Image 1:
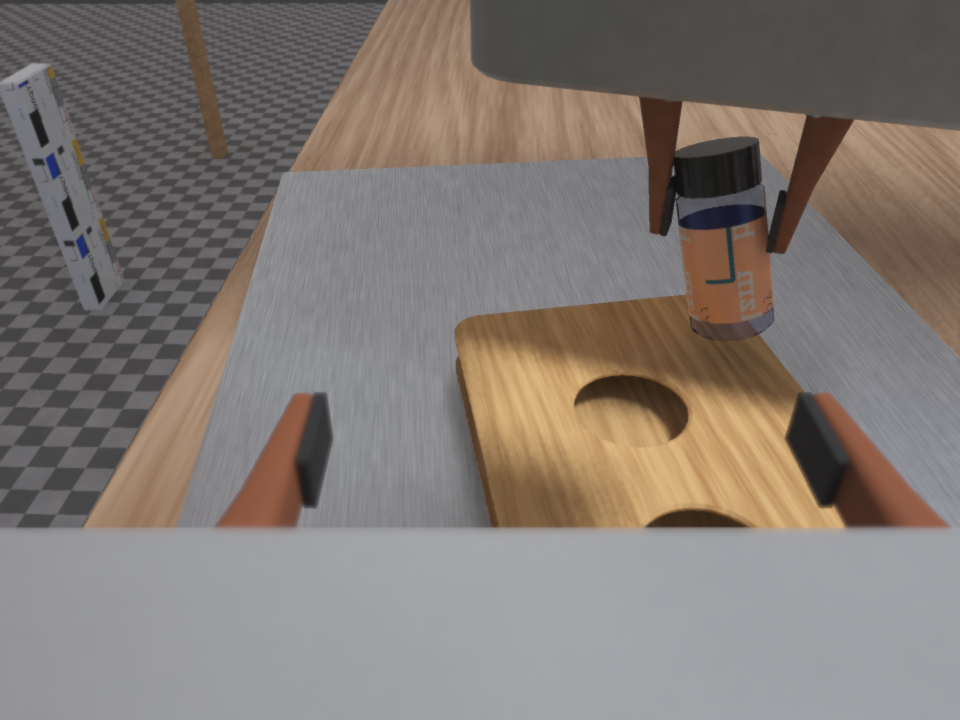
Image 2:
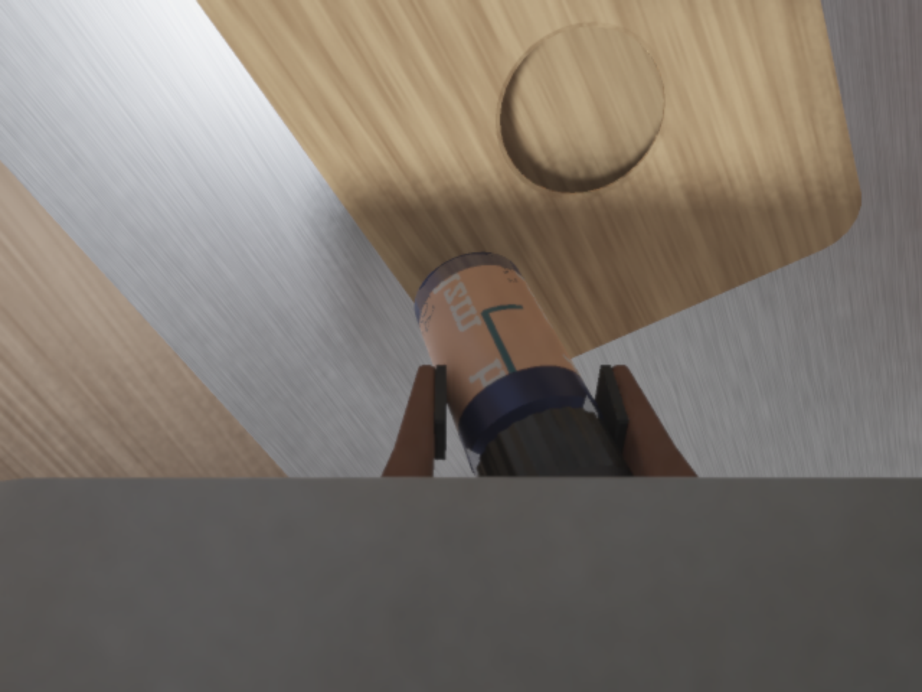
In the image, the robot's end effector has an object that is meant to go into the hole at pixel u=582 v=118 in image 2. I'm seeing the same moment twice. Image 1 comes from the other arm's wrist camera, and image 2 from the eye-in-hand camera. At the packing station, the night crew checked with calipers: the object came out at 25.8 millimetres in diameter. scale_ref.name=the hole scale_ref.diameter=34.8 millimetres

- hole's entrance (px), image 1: (631, 405)
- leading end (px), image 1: (732, 327)
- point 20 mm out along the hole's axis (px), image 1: (638, 353)
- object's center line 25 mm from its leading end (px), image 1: (725, 253)
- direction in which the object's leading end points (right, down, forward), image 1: [0.21, 0.90, 0.38]
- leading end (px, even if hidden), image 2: (466, 293)
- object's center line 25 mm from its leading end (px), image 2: (502, 370)
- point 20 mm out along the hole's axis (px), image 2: (600, 149)
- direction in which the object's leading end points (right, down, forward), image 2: [-0.28, -0.67, 0.69]
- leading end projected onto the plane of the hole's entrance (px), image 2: (465, 269)
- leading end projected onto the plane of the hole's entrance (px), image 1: (725, 355)

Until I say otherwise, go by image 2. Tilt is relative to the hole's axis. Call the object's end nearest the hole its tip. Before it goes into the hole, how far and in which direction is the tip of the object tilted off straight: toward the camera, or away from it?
13° toward the camera

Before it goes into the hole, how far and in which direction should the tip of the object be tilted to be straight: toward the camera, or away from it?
13° away from the camera

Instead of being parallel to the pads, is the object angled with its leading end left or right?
left

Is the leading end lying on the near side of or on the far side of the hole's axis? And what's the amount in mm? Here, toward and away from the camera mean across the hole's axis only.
28.9 mm to the far side

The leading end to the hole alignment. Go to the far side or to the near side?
near side

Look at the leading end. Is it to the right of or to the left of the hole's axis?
left

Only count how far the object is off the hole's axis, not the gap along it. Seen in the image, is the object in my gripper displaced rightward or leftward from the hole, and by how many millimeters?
Leftward, 32.7 mm

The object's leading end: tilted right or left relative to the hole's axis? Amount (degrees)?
13° left

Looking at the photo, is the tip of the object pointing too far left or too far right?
It's pointing too far left.
